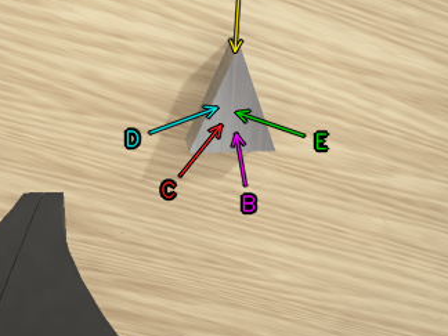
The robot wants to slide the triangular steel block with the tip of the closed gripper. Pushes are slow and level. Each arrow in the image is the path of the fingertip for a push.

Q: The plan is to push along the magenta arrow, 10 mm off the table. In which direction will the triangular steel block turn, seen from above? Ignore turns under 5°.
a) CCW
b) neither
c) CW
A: b

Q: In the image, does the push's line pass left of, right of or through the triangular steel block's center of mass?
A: Through it

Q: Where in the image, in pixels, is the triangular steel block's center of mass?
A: (231, 111)

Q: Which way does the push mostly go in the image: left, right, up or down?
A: up

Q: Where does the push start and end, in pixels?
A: From (245, 185) to (236, 134)
